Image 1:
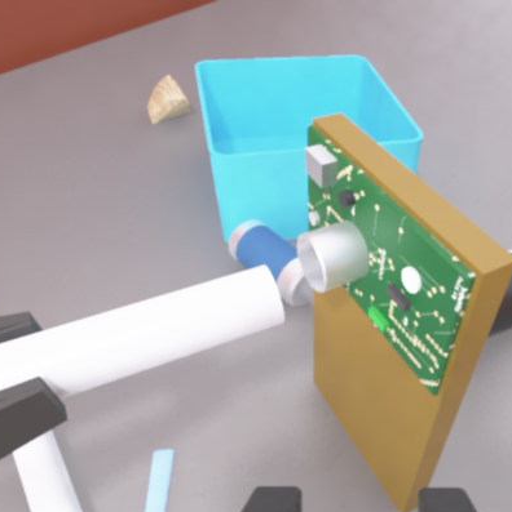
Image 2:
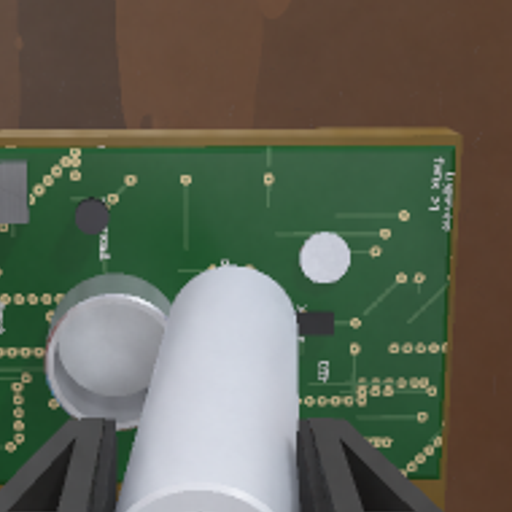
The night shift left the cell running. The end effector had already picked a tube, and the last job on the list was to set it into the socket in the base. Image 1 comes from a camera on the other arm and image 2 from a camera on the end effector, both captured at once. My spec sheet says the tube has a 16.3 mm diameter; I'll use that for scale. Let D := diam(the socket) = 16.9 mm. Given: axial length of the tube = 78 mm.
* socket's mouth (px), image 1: (310, 264)
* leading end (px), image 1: (273, 294)
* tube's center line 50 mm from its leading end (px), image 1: (73, 358)
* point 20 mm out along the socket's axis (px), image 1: (250, 284)
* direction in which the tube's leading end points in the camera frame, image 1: [0.89, -0.32, 0.32]
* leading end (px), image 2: (232, 329)
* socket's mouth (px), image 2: (114, 364)
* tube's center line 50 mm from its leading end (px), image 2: (215, 462)
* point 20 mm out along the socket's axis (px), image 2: (114, 400)
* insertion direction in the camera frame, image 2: [-0.04, -0.30, 0.95]
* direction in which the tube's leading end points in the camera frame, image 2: [0.06, -0.35, 0.94]
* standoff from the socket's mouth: 19.0 mm
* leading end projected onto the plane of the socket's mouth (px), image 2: (223, 300)
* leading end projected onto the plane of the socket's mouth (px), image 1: (334, 272)
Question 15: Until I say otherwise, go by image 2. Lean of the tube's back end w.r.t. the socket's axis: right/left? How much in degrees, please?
left, 6°
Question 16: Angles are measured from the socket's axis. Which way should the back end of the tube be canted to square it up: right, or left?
It should be canted right.
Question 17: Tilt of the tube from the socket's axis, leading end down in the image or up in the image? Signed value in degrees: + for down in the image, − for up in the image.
-3
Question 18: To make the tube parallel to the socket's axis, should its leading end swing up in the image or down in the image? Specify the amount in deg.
down, 3°
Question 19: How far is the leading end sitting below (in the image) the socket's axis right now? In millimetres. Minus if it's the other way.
-8.7
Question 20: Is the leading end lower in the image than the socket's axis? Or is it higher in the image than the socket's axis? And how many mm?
higher, 8.7 mm
